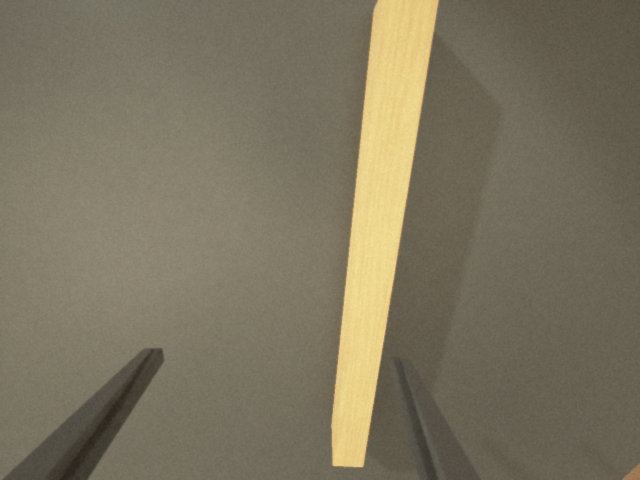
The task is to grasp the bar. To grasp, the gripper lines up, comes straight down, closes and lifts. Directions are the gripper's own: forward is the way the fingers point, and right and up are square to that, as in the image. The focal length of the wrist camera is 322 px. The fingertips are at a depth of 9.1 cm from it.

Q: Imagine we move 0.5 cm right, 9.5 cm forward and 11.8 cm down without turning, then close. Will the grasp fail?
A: Yes

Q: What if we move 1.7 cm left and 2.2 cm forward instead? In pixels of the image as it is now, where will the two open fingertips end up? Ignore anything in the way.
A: (142, 308) and (328, 315)

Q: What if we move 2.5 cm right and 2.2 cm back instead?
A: (230, 429) and (523, 440)

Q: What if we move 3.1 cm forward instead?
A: (203, 295) and (374, 302)

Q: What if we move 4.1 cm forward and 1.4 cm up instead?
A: (208, 251) and (374, 258)

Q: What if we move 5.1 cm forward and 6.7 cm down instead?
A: (228, 389) and (355, 394)

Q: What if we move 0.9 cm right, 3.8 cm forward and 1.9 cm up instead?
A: (230, 243) and (401, 250)

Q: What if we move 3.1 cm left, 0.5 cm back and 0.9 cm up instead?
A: (28, 334) and (279, 344)
